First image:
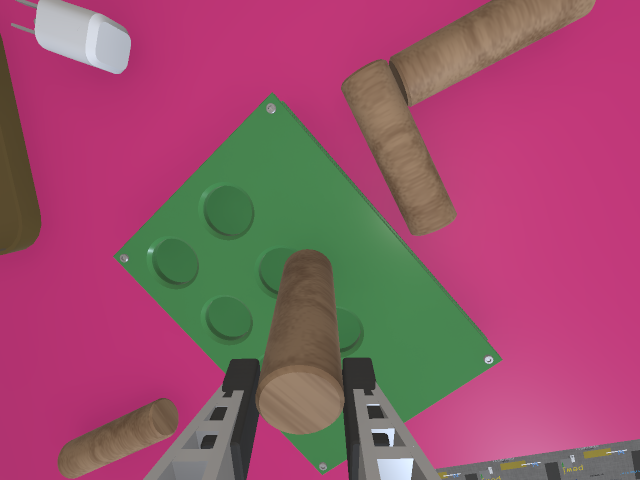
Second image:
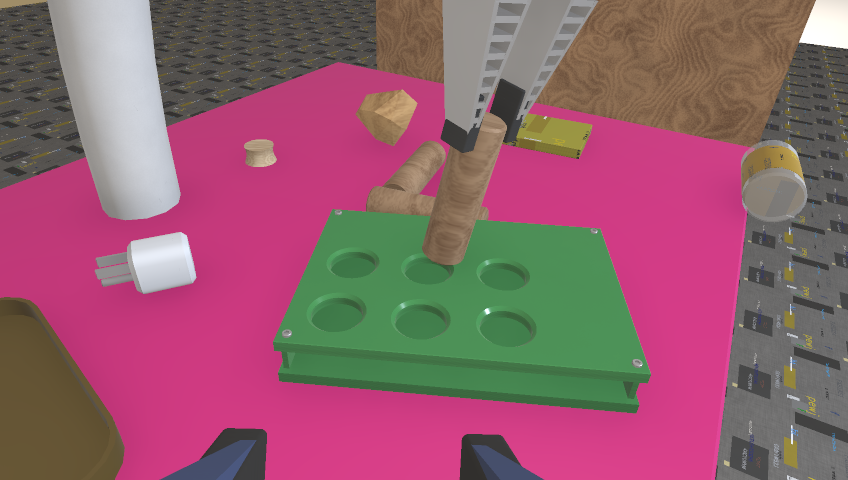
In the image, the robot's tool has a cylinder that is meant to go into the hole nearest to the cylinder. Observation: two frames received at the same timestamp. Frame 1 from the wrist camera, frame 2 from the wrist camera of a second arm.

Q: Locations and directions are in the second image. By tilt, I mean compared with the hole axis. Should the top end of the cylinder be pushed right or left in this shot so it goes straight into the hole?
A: Left.
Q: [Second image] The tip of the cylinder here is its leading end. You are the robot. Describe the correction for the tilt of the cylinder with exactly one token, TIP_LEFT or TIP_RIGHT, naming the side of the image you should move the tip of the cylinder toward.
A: TIP_RIGHT
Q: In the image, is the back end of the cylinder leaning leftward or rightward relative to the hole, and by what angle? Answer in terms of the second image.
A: Rightward, 11°
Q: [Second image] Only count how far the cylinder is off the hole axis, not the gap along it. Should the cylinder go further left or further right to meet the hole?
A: left
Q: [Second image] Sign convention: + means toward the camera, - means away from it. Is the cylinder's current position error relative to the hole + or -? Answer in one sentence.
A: The error is -.
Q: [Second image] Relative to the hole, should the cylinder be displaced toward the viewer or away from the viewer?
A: Toward the viewer
